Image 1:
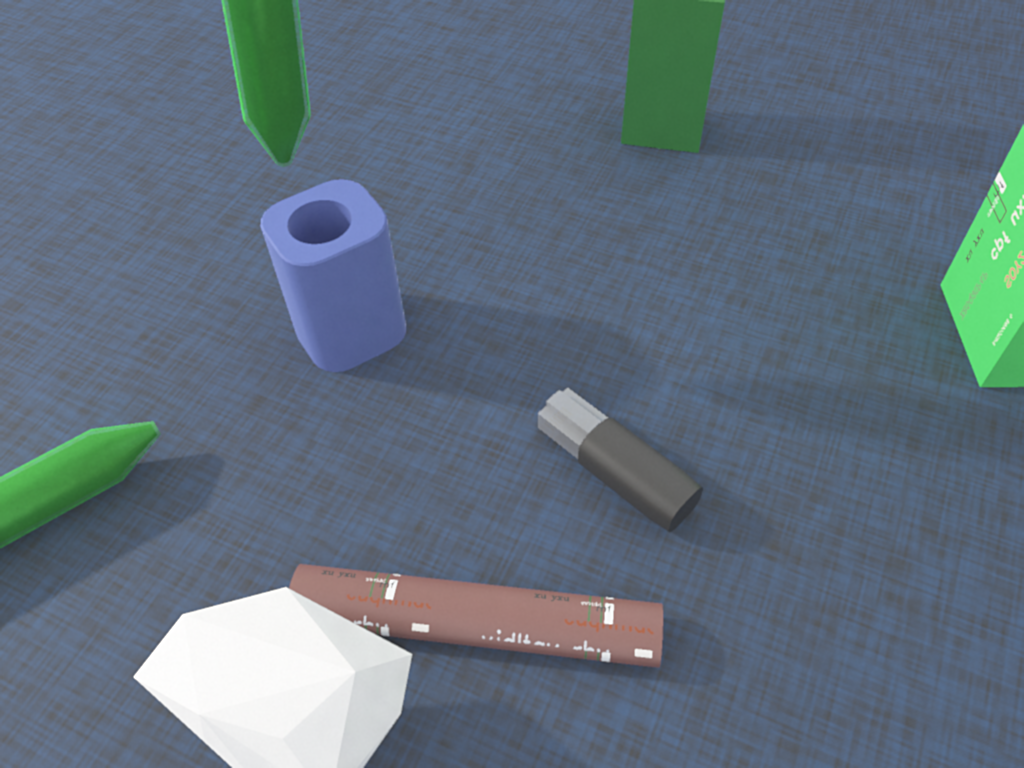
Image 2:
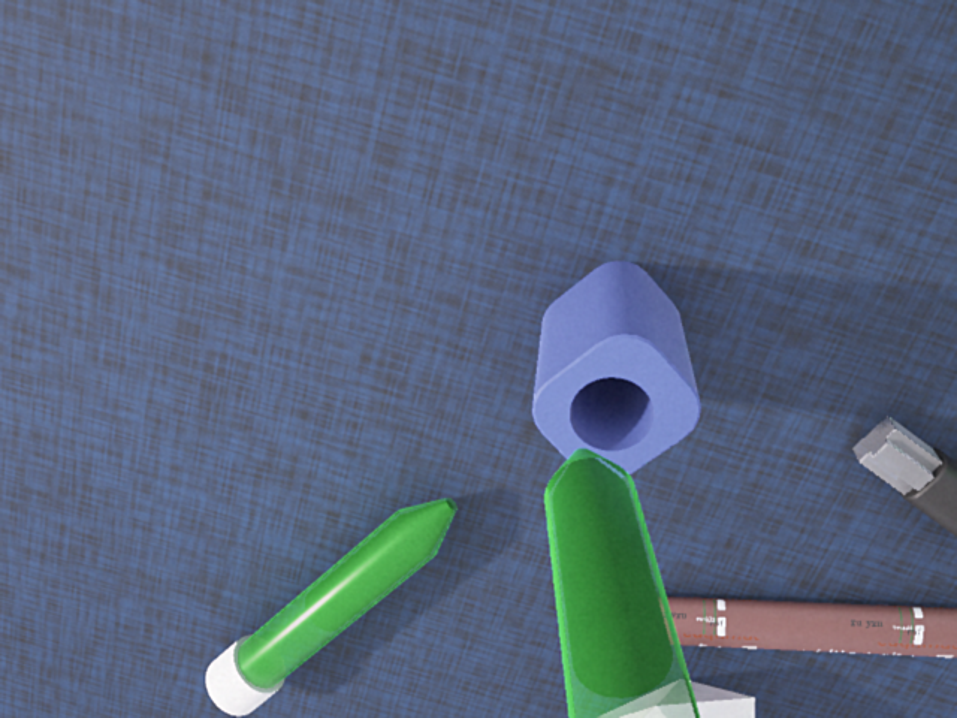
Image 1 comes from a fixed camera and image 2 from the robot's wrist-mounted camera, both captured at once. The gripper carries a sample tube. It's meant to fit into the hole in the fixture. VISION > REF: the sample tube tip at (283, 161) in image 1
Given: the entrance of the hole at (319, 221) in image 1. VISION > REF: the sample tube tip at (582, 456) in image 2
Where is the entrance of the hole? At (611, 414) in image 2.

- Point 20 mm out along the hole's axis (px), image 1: (303, 160)
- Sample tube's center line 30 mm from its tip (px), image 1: (267, 51)
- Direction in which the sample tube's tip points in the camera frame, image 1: [-0.08, 0.61, 0.79]
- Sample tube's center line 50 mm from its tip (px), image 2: (619, 645)
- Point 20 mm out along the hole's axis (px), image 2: (614, 467)
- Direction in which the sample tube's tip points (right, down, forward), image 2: [0.00, -0.40, 0.92]
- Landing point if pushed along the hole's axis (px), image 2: (583, 409)
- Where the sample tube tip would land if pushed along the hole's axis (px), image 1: (299, 217)

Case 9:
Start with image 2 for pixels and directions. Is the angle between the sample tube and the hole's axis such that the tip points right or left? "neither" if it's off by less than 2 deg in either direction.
Left

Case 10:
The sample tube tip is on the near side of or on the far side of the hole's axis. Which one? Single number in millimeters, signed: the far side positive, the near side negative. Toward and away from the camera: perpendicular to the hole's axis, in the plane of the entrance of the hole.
-1

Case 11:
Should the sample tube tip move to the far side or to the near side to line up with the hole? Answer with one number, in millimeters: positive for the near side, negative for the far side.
-1

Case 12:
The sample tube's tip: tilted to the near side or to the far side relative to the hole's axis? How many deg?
Far side, 1 deg

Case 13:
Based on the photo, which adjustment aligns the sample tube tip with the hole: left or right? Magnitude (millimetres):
Right, 6 mm

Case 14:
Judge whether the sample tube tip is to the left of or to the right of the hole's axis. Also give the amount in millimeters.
Left, 6 mm
